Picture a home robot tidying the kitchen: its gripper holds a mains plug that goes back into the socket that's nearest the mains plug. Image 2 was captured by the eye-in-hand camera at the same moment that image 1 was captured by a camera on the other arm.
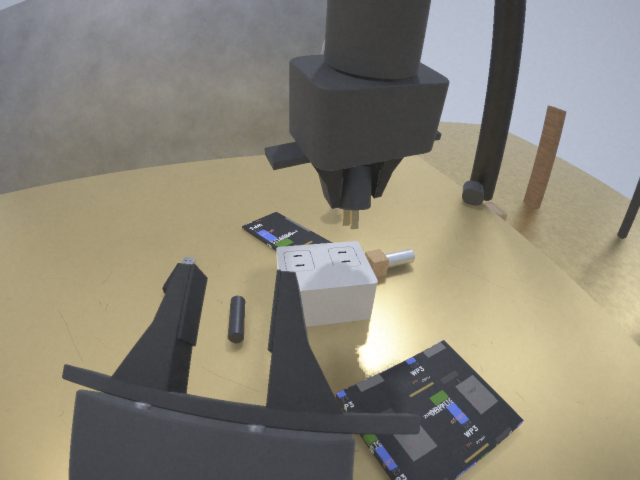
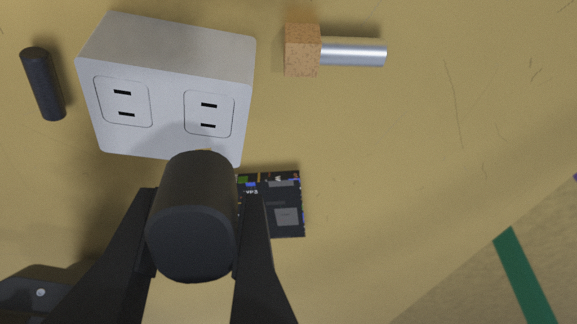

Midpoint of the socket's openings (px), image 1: (343, 256)
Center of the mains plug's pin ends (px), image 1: (350, 227)
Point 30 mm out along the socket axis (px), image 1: (346, 224)
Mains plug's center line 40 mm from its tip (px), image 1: (351, 174)
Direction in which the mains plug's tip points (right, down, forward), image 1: [-0.01, 0.97, 0.25]
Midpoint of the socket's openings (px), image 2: (208, 115)
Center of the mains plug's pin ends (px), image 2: (206, 162)
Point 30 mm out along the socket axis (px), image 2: (198, 166)
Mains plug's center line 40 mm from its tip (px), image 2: (195, 230)
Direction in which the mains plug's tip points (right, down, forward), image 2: [-0.12, -0.53, 0.84]
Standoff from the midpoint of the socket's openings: 27.5 mm
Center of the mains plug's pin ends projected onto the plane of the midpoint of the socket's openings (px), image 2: (214, 117)
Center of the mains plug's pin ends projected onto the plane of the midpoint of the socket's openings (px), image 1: (347, 256)

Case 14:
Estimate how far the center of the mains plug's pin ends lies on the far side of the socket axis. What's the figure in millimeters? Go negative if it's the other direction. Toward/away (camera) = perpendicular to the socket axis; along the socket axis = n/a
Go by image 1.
0.4

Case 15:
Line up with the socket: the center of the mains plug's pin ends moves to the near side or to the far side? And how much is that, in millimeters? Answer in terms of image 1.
Near side, 0.4 mm

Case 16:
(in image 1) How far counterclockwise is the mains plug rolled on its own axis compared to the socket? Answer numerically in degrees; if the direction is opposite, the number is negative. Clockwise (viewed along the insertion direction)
13

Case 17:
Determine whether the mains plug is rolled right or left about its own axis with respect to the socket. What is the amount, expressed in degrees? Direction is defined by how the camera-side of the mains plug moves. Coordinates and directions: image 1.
Right, 13°

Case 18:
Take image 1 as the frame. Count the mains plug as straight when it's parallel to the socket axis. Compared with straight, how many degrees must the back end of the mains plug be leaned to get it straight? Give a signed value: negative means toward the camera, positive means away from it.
-18°

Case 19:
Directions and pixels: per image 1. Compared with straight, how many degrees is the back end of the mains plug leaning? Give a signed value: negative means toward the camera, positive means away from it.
+18°
